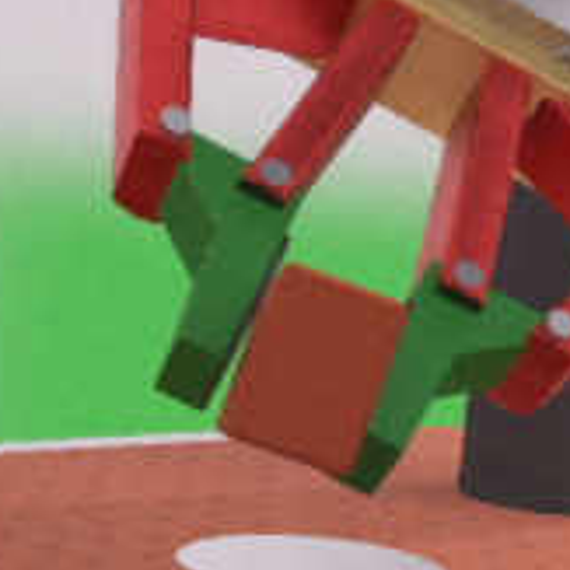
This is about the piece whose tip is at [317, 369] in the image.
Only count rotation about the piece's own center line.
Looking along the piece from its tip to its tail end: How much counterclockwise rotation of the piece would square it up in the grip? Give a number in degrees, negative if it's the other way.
-7
